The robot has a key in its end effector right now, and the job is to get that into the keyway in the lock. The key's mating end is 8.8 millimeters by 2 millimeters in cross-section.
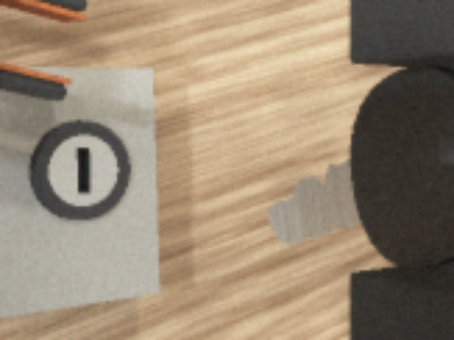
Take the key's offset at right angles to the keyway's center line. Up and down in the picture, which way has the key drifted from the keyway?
Down

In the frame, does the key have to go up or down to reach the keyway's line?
It has to go up in the frame.

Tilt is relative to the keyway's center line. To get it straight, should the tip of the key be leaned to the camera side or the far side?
Lean it 2° to the camera side.

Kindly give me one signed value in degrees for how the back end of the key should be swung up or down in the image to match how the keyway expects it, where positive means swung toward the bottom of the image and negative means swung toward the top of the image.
+15°

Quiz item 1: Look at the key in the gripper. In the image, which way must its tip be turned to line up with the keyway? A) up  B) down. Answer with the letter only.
A

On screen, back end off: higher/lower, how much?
Higher, 15°
